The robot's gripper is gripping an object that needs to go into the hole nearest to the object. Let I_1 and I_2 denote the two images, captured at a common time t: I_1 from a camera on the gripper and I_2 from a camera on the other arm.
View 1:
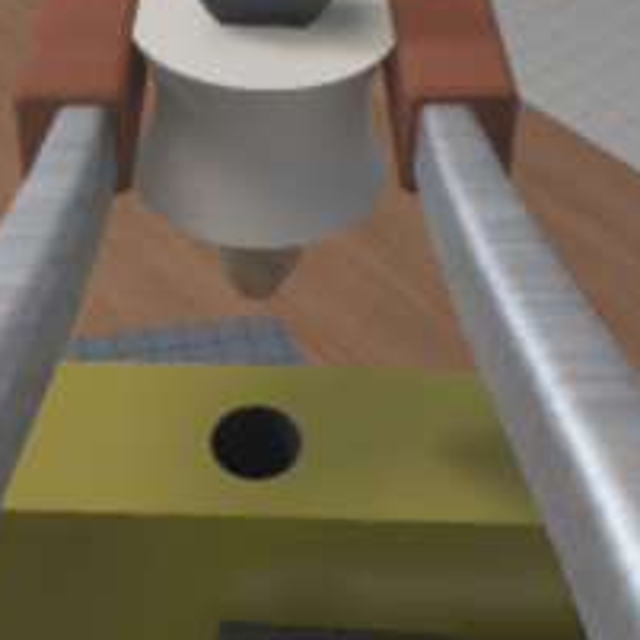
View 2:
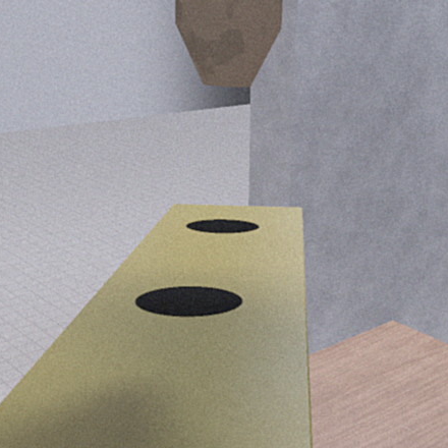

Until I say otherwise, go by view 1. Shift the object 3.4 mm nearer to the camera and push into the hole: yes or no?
Yes. It's already straight, so go ahead.
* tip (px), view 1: (256, 286)
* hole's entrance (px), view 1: (255, 441)
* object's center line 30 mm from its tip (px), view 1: (263, 42)
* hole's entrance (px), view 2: (189, 300)
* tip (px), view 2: (227, 85)
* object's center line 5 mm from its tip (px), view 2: (228, 25)
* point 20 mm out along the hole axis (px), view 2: (187, 81)
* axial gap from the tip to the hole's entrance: 19.8 mm
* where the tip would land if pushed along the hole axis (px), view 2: (225, 301)
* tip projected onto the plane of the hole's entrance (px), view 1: (255, 416)
